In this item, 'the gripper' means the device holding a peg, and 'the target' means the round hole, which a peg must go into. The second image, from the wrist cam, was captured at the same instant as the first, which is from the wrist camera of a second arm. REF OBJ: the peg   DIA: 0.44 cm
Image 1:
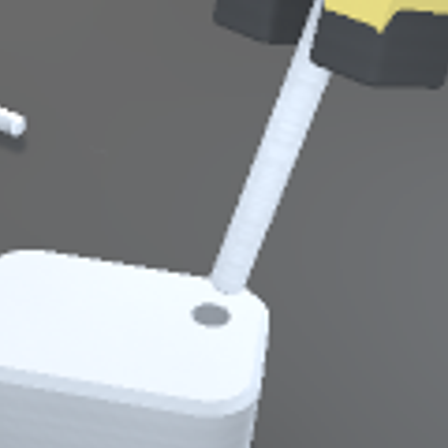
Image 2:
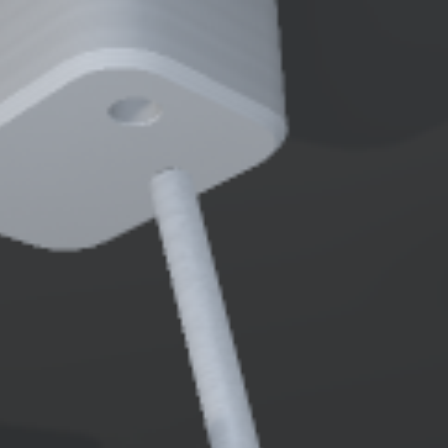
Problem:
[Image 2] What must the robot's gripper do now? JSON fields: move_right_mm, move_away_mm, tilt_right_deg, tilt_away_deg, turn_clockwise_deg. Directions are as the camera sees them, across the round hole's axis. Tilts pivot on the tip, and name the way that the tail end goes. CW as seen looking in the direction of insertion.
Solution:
{"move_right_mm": -3.1, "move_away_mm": -1.1, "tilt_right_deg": -9, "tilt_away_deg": 6, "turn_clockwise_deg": 0}
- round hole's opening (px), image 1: (210, 314)
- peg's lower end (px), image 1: (225, 287)
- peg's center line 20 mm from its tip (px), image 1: (275, 157)
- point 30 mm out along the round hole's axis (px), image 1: (239, 110)
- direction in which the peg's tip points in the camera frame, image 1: [-0.28, 0.77, 0.57]
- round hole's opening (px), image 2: (135, 112)
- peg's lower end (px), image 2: (169, 176)
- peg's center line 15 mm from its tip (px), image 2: (200, 305)
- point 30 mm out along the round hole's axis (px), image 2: (150, 393)
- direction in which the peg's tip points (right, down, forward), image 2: [-0.23, -0.92, 0.31]
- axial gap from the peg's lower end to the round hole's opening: 6.7 mm
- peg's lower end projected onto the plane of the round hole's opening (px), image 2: (165, 116)
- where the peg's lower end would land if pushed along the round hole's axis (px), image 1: (218, 329)
